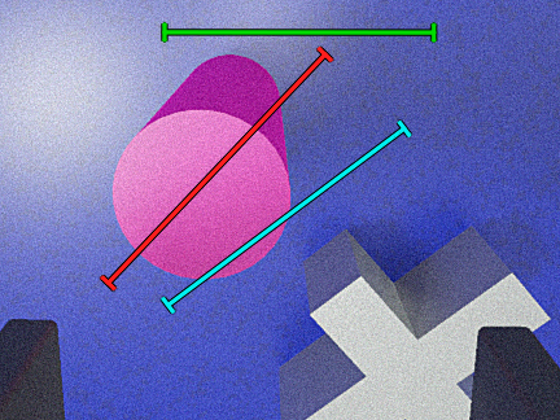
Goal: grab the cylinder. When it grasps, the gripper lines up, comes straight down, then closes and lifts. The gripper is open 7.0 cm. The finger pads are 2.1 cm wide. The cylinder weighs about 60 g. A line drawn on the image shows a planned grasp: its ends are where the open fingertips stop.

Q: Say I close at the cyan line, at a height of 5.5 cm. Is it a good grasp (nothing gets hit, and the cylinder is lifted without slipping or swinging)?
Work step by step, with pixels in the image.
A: Open fingertips: (168, 305) and (404, 128)
Way in: clear.
The fingers overlap it by 3.4 cm from their tips.
They meet a corner or a slope.
That's too steep for friction to hold.
Answer: No
